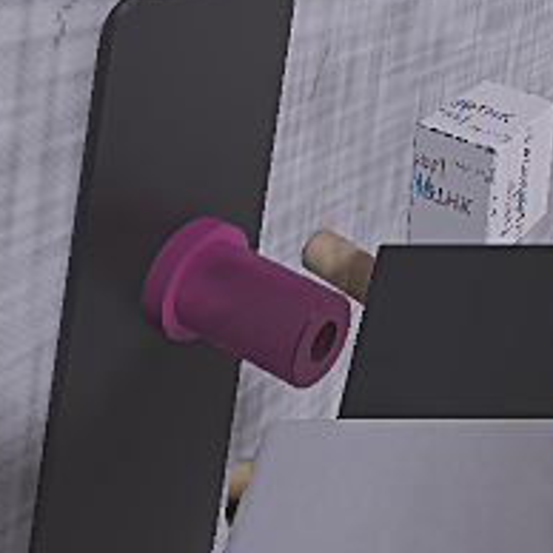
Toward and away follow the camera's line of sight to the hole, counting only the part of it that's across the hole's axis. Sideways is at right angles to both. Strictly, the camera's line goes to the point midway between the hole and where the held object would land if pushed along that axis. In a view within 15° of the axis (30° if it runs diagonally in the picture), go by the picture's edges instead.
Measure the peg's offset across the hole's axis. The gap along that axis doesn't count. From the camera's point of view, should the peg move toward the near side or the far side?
Toward the far side.
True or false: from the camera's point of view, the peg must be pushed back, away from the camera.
True
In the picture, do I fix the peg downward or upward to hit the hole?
Fix it downward in the picture.
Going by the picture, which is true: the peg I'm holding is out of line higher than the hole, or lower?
higher
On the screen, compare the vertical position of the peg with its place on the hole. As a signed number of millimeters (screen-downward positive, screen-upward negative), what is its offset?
-9.7 mm
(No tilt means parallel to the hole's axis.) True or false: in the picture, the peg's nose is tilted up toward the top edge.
True
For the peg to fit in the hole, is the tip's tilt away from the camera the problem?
No
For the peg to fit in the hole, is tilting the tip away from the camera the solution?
Yes
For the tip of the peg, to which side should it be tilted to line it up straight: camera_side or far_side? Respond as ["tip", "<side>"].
["tip", "far_side"]
